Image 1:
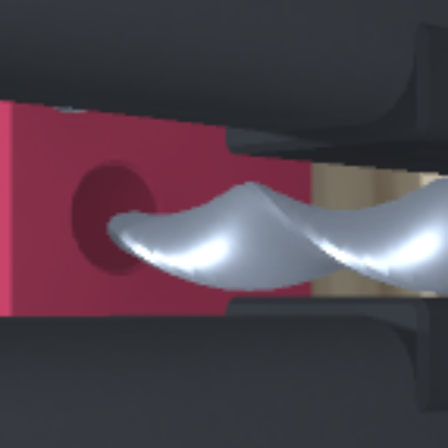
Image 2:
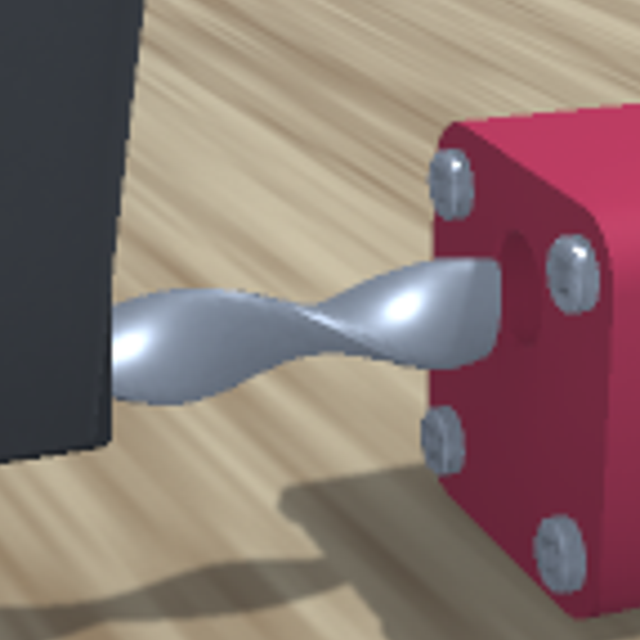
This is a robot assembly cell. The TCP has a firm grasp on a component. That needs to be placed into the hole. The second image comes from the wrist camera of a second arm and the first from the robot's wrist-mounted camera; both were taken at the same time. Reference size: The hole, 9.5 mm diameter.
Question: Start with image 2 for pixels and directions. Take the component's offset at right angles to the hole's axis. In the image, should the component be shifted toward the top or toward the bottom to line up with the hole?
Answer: Toward the top
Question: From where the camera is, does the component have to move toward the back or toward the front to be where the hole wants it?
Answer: front
